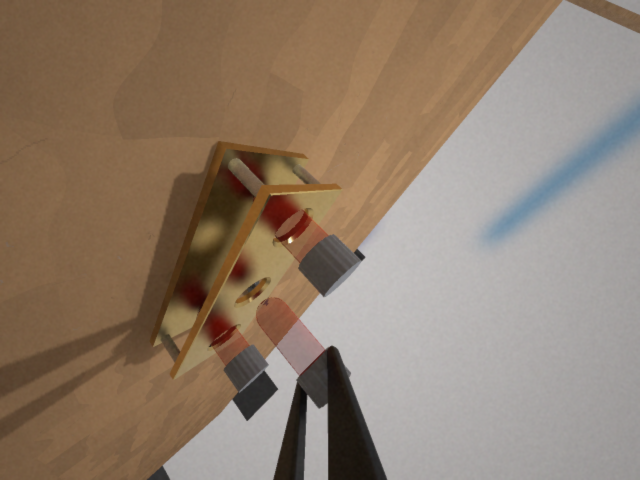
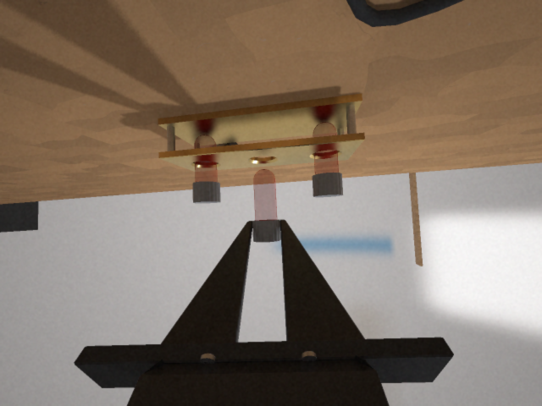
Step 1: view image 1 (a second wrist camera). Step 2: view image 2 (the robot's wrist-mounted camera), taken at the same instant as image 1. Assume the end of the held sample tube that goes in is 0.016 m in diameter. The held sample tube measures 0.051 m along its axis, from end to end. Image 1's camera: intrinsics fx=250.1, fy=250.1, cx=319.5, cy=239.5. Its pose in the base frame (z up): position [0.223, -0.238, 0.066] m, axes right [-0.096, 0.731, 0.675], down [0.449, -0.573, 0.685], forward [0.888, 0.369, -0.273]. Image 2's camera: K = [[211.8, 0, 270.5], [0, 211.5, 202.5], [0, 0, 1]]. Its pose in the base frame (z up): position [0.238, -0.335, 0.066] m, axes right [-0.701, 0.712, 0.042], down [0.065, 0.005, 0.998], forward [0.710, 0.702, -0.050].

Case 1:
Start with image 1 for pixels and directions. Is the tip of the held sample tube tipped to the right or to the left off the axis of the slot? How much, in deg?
0°
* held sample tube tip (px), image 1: (262, 301)
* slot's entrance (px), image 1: (253, 292)
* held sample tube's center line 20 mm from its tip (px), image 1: (288, 333)
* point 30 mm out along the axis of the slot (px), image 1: (292, 340)
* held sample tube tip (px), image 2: (263, 169)
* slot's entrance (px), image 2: (263, 160)
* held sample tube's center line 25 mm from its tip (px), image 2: (265, 203)
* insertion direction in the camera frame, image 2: [-0.04, -1.00, 0.05]
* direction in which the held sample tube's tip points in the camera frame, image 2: [-0.05, -1.00, 0.05]
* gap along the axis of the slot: 6.8 mm
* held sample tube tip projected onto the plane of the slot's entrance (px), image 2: (263, 160)
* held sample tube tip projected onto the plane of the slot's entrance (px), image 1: (254, 291)
